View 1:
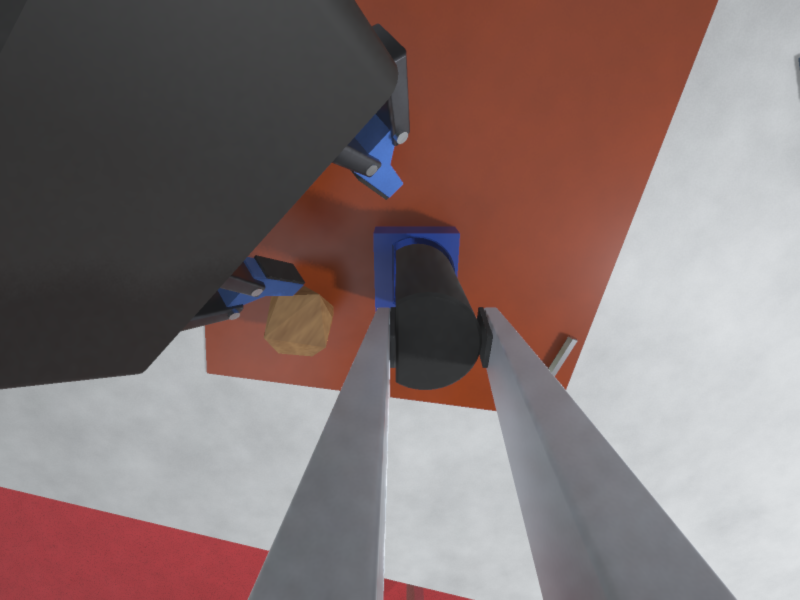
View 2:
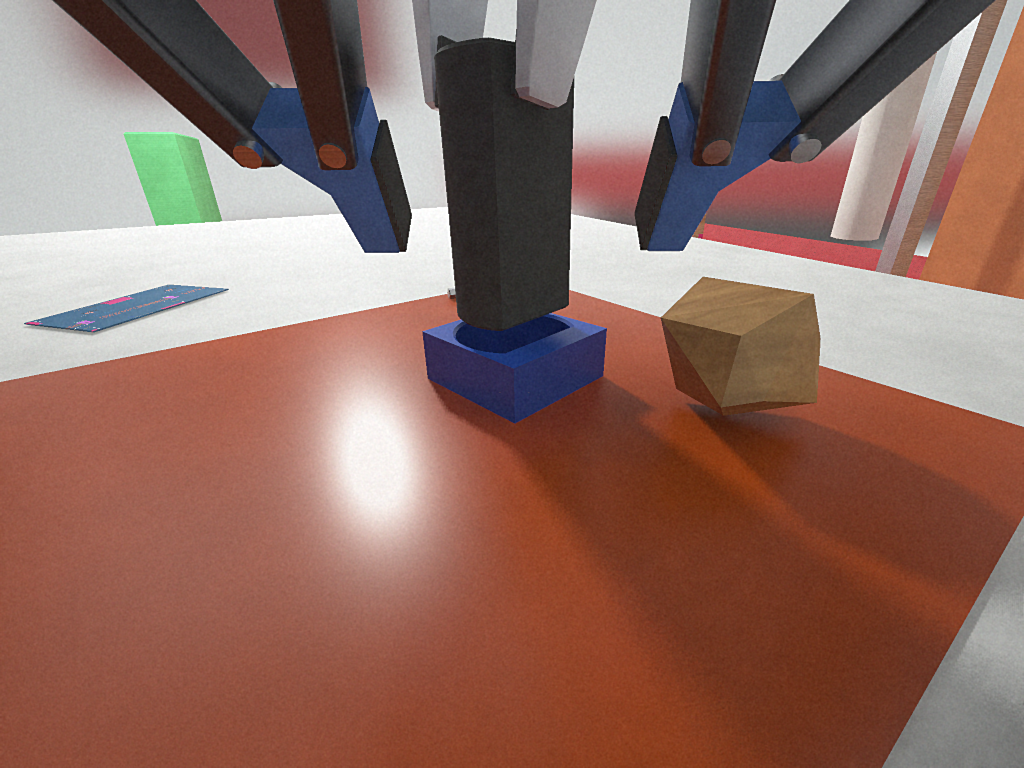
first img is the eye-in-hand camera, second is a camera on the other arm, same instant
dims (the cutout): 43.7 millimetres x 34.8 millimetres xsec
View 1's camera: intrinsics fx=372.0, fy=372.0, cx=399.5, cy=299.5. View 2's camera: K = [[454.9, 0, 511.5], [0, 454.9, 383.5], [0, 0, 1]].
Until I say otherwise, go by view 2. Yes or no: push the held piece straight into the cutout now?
Yes. It's lined up and straight, so slide it straight in.
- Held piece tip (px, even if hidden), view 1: (417, 279)
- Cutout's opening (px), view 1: (415, 274)
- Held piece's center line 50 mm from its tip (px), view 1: (422, 314)
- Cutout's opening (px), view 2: (514, 329)
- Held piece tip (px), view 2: (514, 312)
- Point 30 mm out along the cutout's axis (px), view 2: (512, 247)
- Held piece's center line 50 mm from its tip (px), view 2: (509, 161)
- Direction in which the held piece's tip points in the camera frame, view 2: [0.03, 0.89, 0.45]
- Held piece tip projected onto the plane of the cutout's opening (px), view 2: (514, 329)
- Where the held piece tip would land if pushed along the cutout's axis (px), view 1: (416, 275)
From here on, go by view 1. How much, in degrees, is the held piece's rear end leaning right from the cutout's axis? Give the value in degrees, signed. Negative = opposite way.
0
